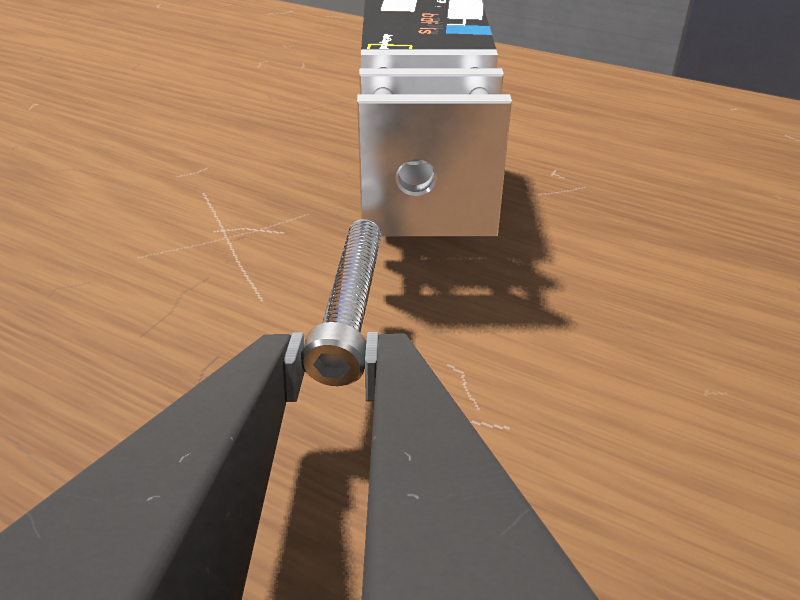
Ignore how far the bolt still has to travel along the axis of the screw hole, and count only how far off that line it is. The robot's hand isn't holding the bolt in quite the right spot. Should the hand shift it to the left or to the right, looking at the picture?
It should shift it to the right.
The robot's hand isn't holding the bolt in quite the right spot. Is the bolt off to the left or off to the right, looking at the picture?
It's off to the left.
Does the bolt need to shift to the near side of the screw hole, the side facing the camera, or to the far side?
near
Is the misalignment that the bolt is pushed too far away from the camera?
Yes
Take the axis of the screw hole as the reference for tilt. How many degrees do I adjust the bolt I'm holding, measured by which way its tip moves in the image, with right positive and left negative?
-7°
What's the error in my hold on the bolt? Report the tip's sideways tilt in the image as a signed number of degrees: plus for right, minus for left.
7°
